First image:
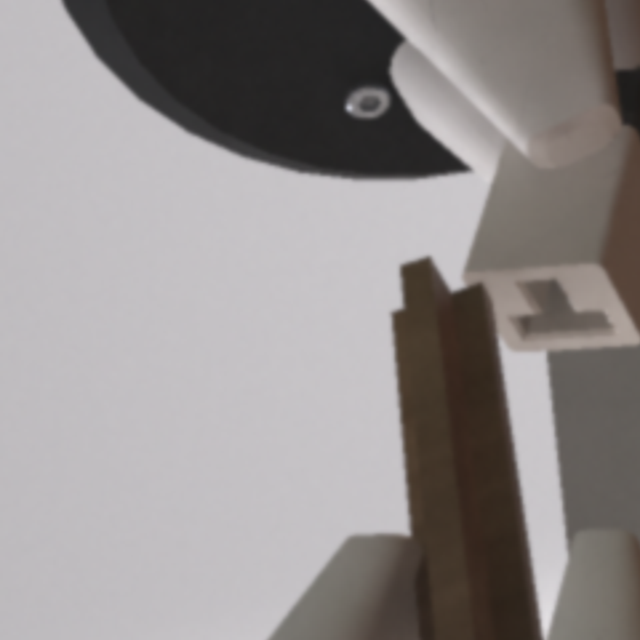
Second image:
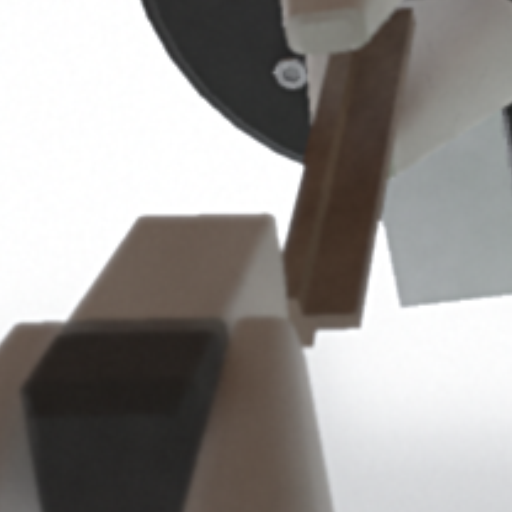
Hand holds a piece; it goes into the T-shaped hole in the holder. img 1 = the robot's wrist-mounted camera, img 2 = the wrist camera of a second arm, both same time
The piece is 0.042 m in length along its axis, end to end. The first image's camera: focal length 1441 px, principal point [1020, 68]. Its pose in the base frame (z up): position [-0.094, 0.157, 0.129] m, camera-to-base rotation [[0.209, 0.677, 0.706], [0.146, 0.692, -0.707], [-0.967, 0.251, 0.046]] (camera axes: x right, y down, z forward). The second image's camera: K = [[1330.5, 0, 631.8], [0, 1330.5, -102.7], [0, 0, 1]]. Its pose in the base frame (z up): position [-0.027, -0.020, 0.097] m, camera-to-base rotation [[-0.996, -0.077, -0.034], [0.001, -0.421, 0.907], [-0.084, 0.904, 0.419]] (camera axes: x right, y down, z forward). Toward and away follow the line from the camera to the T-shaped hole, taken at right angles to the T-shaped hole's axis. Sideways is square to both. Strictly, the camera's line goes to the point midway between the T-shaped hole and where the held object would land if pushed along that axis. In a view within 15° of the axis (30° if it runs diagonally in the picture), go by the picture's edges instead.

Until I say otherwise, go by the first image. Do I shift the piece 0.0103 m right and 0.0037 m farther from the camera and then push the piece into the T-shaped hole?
Not yet. Tilt the piece's tail end 18.1 degrees left and 11.4 degrees farther from the camera, pivoting on its tip. Twist it 2.3 degrees counterclockwise, as seen from its tail end. Then make that move, and guide it straight in.
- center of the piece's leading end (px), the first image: [431, 288]
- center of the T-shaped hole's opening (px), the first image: [554, 309]
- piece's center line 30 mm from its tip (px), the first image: [467, 602]
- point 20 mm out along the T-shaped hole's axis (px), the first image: [499, 518]
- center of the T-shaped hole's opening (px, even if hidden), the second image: [212, 275]
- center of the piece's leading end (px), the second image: [318, 323]
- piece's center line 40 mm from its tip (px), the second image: [379, 28]
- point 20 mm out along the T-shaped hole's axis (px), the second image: [268, 168]
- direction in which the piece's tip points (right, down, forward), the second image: [0.01, 0.61, -0.79]
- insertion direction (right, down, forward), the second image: [0.01, 0.28, -0.96]
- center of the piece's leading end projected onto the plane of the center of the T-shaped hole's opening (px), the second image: [311, 342]
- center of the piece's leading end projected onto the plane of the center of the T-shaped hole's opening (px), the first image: [440, 260]
